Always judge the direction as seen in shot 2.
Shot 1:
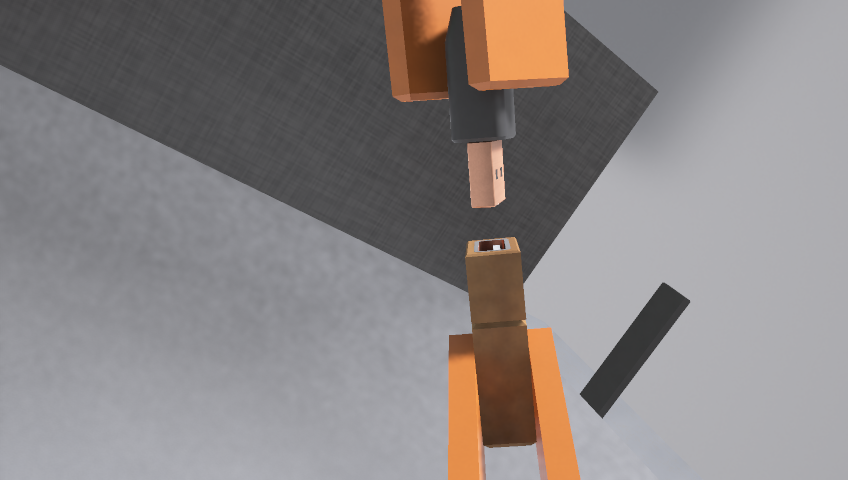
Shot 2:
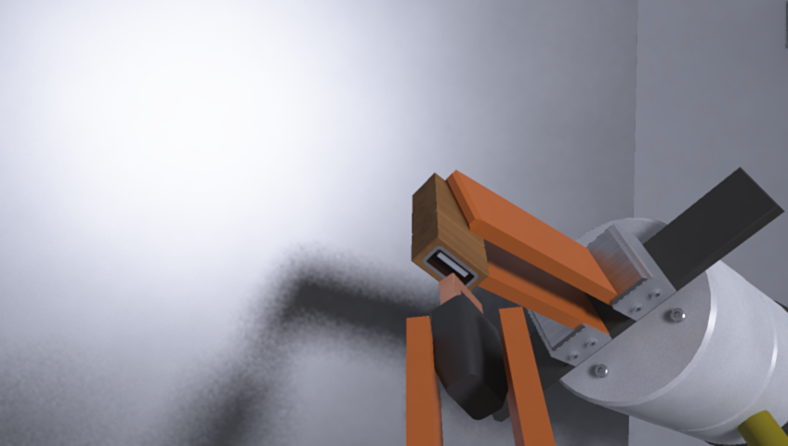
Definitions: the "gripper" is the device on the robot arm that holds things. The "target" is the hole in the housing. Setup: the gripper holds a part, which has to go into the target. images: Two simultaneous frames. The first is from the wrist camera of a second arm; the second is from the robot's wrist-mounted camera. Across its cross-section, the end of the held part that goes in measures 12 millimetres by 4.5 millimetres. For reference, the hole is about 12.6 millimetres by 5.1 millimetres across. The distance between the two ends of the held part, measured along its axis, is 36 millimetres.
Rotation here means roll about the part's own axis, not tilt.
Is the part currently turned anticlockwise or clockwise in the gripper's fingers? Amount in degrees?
Anticlockwise, 31°

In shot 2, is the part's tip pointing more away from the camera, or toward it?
Away

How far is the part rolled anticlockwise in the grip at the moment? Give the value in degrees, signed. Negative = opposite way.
+31
